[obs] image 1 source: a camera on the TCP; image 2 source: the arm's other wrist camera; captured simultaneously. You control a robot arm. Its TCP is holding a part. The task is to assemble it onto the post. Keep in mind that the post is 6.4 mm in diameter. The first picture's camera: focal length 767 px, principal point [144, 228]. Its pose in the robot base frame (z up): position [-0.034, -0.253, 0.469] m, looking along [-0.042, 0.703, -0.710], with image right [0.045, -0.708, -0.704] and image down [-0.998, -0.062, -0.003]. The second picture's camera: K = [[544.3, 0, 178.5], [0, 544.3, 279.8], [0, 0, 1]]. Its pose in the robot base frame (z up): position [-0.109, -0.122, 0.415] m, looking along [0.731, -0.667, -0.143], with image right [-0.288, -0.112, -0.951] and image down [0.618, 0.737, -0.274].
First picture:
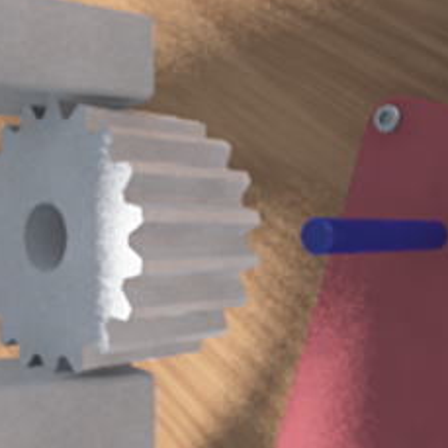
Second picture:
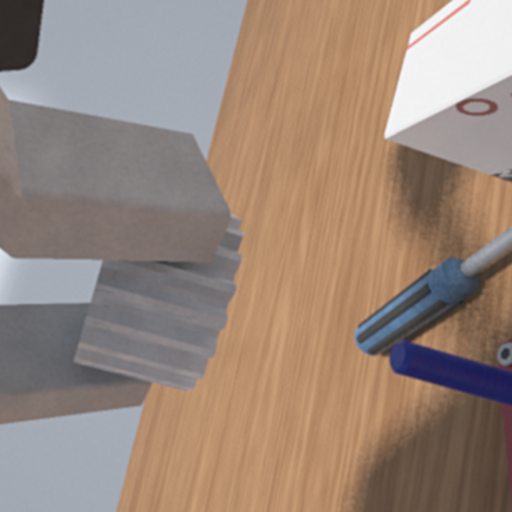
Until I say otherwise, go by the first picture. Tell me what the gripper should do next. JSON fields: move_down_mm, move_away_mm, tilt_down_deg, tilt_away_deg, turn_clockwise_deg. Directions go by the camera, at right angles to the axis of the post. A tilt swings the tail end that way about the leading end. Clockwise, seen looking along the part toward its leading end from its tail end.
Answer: {"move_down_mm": 0.1, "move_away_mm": 0.2, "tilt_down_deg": 0, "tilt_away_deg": 0, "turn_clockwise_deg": 0}
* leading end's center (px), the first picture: [163, 236]
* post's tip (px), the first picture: [314, 236]
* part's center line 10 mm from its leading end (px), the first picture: [107, 236]
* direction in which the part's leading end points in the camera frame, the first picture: [0.70, 0.00, 0.71]
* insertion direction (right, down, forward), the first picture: [0.70, 0.00, 0.71]
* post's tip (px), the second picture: [397, 356]
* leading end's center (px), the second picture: [209, 302]
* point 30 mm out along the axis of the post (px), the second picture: [244, 312]
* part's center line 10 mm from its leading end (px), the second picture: [154, 286]
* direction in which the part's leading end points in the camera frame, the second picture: [0.95, 0.27, 0.14]
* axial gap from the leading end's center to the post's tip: 36.4 mm
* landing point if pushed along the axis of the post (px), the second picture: [396, 355]
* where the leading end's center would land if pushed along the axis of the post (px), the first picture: [314, 235]
